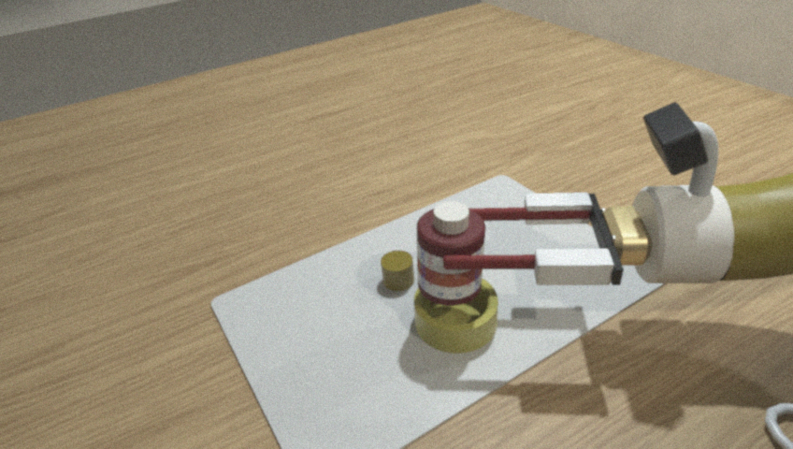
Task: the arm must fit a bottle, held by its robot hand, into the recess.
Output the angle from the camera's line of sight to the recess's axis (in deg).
46 degrees
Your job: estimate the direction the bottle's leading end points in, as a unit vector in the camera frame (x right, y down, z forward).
[0.04, 0.80, 0.59]
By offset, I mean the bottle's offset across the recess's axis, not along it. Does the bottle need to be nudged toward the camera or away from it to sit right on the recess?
Toward it
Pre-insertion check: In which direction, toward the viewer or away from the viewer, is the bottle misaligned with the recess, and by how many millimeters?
Away from the viewer, 3.2 mm
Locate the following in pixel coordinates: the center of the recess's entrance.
[455, 299]
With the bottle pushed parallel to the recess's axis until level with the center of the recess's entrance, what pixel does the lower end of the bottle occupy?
[449, 296]
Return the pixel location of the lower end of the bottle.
[449, 284]
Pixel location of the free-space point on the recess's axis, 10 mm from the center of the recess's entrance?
[455, 290]
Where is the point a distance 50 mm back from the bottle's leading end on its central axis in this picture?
[450, 237]
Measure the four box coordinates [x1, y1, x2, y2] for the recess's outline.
[423, 277, 488, 323]
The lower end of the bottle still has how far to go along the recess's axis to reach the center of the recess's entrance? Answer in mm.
13.4 mm
